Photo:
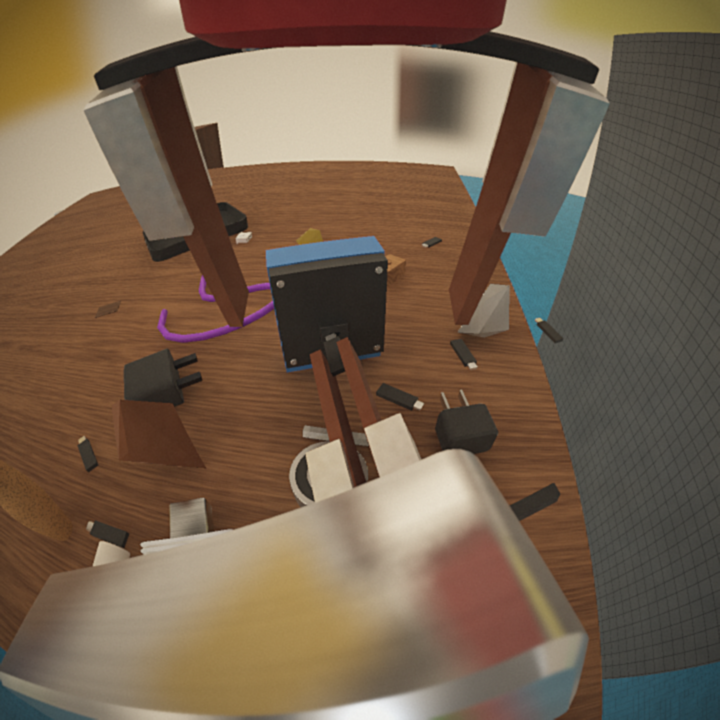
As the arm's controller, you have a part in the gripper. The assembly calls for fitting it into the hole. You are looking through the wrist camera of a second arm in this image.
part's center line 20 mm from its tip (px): x=336, y=357
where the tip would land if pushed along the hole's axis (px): x=330, y=335
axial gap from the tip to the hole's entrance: 0.2 mm

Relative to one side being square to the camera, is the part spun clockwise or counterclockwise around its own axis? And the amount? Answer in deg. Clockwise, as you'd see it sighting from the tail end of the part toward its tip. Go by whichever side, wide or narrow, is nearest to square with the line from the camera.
Can't tell exactly from this view: probably between 6° clockwise and 24° counterclockwise. A closer look or another angle would help.

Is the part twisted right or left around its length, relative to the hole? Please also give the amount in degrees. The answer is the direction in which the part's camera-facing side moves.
Hard to tell from this view: probably between 40° left and 10° left. I'd look again from closer, or from another side.
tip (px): x=330, y=336

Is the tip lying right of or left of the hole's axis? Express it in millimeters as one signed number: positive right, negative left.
-2.8

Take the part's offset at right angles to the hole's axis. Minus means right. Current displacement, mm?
2.8 mm
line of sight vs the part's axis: 40°

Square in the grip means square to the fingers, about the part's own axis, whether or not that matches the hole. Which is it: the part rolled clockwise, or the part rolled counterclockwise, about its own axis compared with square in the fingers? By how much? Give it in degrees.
Unclear from this view: somewhere between 18° clockwise and 12° counterclockwise. A closer look or another angle would help.
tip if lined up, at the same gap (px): x=334, y=335
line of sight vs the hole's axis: 40°
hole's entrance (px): x=334, y=334

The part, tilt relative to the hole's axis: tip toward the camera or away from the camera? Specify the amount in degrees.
0°
